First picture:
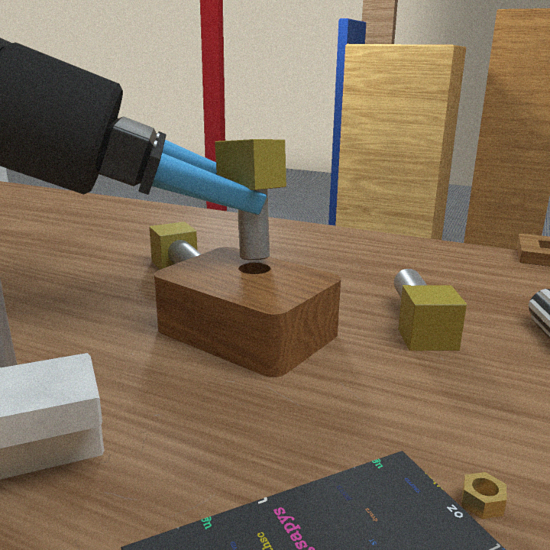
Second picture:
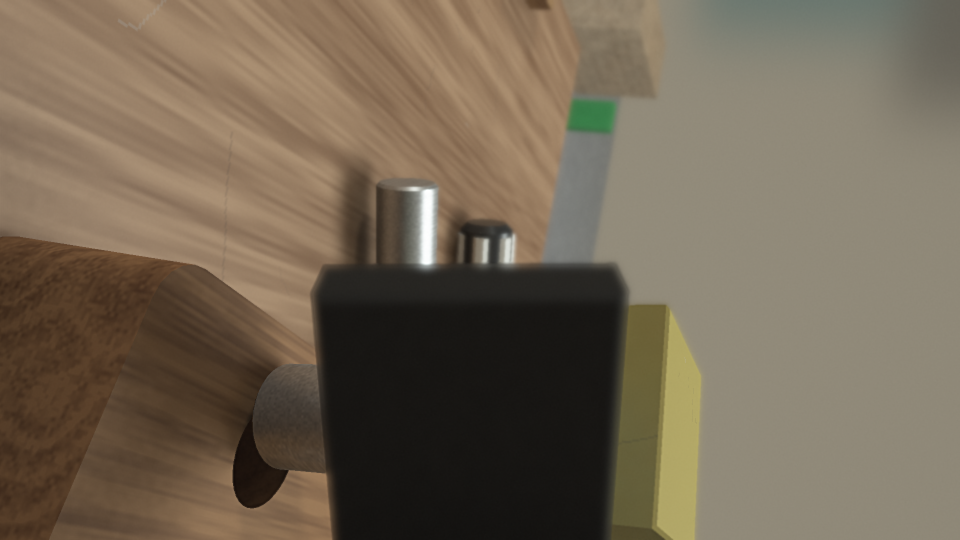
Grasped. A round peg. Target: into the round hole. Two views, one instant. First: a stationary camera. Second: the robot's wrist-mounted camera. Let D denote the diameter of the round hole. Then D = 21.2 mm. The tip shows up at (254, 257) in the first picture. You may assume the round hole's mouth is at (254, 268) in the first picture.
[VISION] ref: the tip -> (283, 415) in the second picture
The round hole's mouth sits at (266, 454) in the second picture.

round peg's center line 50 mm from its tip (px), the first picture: (251, 181)
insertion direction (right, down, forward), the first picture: [-0.01, 0.93, 0.37]
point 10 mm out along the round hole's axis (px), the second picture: (310, 464)
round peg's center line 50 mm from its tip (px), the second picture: (525, 430)
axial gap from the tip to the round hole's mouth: 4.1 mm
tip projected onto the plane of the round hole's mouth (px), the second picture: (265, 411)
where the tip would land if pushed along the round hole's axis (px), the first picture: (254, 263)

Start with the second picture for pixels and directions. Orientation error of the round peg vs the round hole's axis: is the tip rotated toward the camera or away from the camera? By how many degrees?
away, 7 degrees

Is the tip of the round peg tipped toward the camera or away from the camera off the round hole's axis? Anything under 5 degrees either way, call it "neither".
away

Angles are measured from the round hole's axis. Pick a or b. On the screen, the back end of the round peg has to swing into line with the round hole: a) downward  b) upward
a

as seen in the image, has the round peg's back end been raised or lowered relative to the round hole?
it's been raised.

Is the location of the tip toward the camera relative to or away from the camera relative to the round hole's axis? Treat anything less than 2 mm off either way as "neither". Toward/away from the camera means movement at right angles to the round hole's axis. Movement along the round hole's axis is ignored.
toward

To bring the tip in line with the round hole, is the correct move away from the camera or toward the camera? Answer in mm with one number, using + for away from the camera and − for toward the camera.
+4.8

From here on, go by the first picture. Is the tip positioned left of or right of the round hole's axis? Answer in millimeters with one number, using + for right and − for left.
+0.2

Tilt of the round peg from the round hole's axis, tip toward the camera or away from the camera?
toward

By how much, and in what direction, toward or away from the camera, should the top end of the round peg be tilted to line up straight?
10° toward the camera

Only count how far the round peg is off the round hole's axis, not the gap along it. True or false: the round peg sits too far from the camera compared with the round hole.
True

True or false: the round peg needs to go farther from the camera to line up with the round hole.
False

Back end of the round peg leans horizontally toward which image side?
Left

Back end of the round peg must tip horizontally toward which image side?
Right
